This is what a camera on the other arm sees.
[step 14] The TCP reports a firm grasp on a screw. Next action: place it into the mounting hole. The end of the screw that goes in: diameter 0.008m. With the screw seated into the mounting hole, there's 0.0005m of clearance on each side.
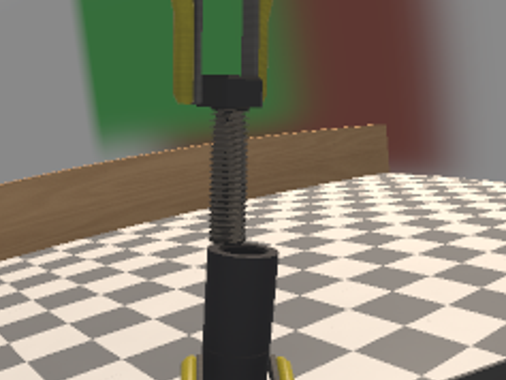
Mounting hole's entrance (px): (243, 249)
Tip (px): (227, 240)
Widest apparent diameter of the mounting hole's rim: 44 px
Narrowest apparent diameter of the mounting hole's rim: 9 px
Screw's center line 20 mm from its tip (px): (229, 144)
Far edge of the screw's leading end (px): (227, 236)
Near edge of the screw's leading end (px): (226, 245)
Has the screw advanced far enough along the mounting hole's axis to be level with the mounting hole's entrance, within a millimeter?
Yes
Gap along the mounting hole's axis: 0.8 mm
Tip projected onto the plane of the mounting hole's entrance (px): (226, 244)
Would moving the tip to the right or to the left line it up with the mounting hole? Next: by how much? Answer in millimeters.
Right, 3.4 mm
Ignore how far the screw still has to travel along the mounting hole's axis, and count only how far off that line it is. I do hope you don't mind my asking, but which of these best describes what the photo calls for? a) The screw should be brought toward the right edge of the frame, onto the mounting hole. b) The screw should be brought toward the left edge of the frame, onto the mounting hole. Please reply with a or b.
a
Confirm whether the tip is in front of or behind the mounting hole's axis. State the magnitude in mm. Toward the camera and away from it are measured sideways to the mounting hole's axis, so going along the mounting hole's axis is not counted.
Behind, 3.6 mm
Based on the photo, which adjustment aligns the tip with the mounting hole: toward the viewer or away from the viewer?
Toward
